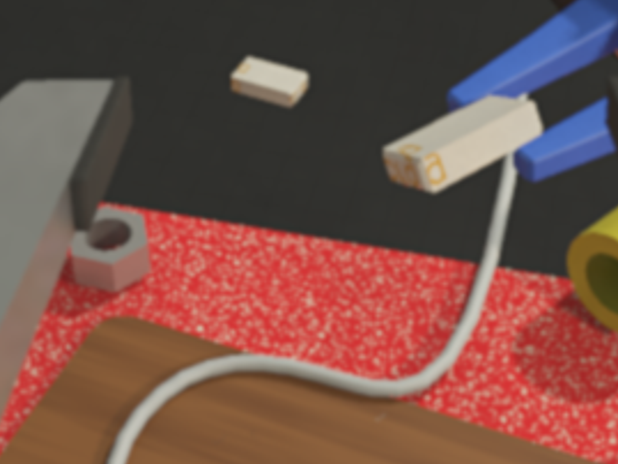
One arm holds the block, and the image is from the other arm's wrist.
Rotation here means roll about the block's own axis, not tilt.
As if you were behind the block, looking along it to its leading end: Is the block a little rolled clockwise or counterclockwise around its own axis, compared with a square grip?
clockwise
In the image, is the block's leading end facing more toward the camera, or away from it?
toward
